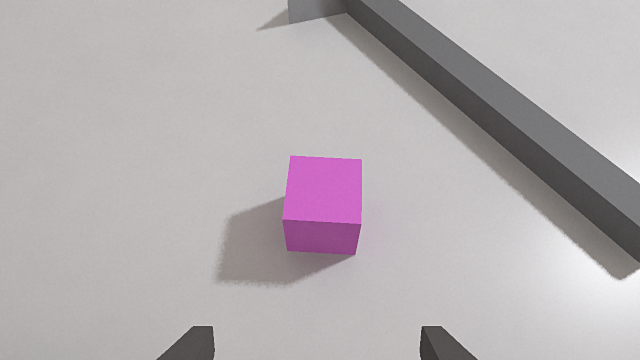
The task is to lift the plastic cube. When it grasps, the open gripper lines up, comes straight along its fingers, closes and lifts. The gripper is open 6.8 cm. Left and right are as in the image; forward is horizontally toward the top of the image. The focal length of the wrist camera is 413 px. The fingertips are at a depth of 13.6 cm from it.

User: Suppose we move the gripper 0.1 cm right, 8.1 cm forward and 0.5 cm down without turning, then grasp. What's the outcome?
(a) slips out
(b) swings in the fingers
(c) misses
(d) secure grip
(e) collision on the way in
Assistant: c

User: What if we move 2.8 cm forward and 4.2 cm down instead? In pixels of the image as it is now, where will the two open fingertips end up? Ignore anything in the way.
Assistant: (241, 293) and (392, 293)
